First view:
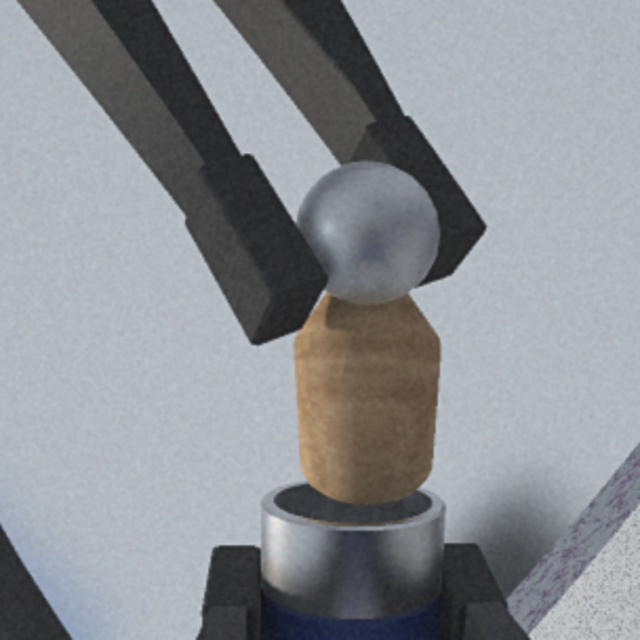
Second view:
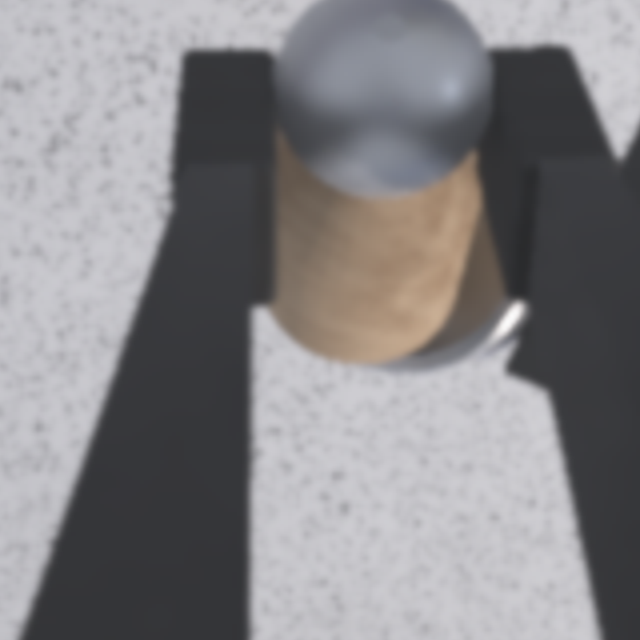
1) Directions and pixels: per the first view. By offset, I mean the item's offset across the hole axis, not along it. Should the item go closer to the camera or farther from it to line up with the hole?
Closer
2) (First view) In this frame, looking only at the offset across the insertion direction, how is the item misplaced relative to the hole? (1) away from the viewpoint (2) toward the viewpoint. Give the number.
1
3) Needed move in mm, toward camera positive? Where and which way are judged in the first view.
4.6 mm
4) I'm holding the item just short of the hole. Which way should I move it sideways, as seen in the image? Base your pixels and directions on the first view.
Left.
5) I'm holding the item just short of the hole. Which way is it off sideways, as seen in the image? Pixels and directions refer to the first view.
Right.
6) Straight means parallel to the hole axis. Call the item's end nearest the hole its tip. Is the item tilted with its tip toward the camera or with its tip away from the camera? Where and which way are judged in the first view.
It's tilted 28° with its tip away from the camera.
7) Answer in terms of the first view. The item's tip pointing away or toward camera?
away
